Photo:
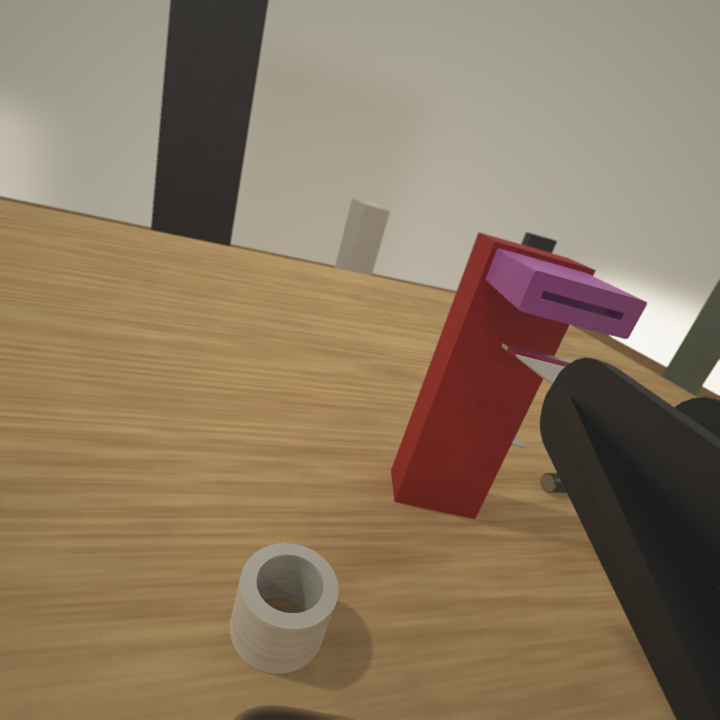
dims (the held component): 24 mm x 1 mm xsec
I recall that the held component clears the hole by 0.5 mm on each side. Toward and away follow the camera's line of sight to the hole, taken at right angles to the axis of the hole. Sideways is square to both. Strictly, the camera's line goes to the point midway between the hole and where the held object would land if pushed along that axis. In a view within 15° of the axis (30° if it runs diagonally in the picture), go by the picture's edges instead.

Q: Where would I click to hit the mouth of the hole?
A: [583, 306]
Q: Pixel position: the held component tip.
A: [539, 354]
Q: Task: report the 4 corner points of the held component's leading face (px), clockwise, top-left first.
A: [502, 343], [577, 361], [575, 365], [501, 346]
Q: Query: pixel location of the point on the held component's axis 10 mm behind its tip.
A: [556, 365]
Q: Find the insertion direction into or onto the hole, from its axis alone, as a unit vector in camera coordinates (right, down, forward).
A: [0.00, -0.41, 0.91]
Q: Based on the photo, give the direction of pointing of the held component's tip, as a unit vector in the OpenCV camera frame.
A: [-0.06, -0.33, 0.94]
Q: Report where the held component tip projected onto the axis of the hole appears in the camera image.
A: [586, 308]
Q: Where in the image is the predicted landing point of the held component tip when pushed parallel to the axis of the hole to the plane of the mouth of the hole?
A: [536, 351]
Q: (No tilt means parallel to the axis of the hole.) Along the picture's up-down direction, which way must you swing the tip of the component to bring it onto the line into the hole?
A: Upward
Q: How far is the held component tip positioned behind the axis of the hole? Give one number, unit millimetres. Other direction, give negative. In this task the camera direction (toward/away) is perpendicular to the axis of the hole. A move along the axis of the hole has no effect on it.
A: -0.5
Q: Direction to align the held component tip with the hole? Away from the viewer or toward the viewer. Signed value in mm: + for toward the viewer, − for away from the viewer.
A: -0.5
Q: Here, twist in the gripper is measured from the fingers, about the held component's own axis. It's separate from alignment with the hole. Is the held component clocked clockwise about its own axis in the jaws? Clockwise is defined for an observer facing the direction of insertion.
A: no
